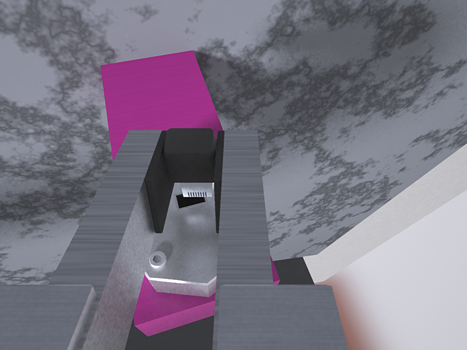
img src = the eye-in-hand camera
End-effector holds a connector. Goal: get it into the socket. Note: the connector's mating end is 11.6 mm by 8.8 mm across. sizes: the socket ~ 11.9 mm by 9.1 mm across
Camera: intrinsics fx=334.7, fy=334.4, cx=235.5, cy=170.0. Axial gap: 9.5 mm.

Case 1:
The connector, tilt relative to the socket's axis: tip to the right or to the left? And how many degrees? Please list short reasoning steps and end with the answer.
Tip at (198, 190)
30 mm back along its center line: (190, 145)
If it were straight, that would be at (192, 145)
The difference has a component of 2.7 px to the left
At about 2.94 px/mm, that's 2.7 / 2.94 = 0.9 mm
Its tail end leans asin(0.9 / 30) = 2° that way, so its tip points to the right
Answer: 2° right
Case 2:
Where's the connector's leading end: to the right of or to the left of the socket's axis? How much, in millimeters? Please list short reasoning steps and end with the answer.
Tip at (198, 190), socket at (190, 198)
Gap along the axis ≈ 9.5 mm
Pushed straight in, it lands at (199, 201)
Its miss has a component of 8.6 px to the right
Scale that way ≈ 2.29 px/mm
Offset = 8.6 / 2.29 = 3.8 mm
Answer: 3.8 mm right
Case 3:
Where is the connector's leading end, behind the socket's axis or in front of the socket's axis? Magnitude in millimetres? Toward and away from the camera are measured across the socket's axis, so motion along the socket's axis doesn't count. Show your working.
Tip at (198, 190), socket at (190, 198)
Gap along the axis ≈ 9.5 mm
Pushed straight in, it lands at (199, 201)
Its miss has a component of 4.1 px toward the viewer
Scale that way ≈ 1.98 px/mm
Offset = 4.1 / 1.98 = 2.1 mm
Answer: 2.1 mm in front
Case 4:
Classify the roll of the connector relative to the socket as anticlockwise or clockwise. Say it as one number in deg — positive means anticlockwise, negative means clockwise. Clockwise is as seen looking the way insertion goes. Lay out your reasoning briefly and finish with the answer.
Across its tip, its midline runs from (184, 190) to (212, 190)
Matched to the socket, that would run from (184, 193) to (211, 186)
So it's rolled about 17° clockwise
Answer: -17
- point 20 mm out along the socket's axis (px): (186, 173)
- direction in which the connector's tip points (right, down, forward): [0.00, 0.56, 0.83]
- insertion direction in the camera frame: [-0.03, 0.56, 0.83]
